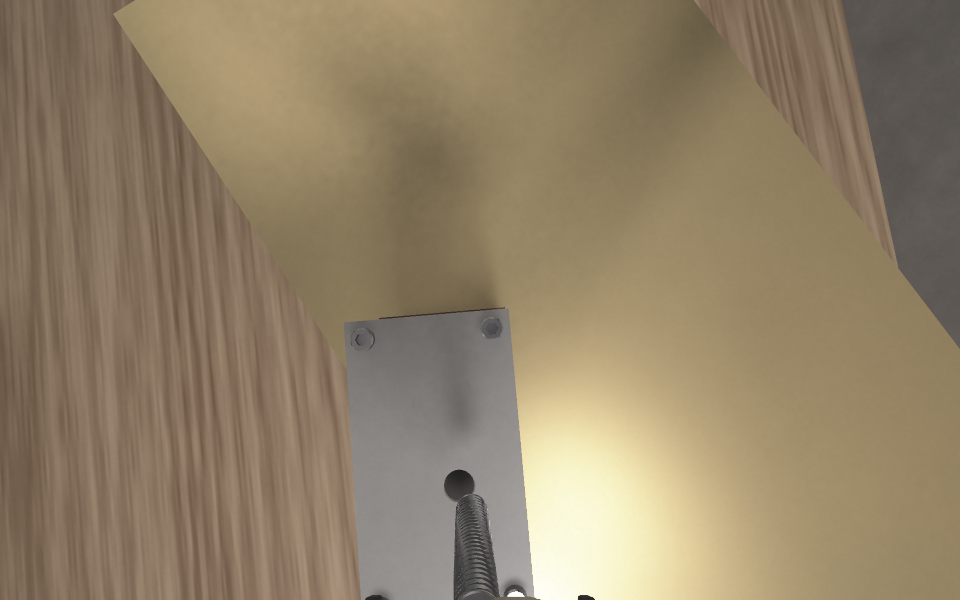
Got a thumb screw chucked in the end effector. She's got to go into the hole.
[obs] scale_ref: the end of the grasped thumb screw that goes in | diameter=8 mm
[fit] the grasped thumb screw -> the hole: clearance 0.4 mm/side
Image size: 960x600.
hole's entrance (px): (459, 485)
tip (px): (471, 509)
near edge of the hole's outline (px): (460, 470)
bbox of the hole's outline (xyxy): [444, 470, 474, 501]
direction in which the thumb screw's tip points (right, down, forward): [-0.05, 0.06, 1.00]
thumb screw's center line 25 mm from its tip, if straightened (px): (468, 579)
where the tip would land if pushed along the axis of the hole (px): (472, 482)
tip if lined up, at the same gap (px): (455, 512)
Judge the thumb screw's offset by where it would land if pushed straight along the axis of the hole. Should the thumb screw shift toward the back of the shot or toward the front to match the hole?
Toward the back
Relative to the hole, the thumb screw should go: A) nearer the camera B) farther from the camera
B
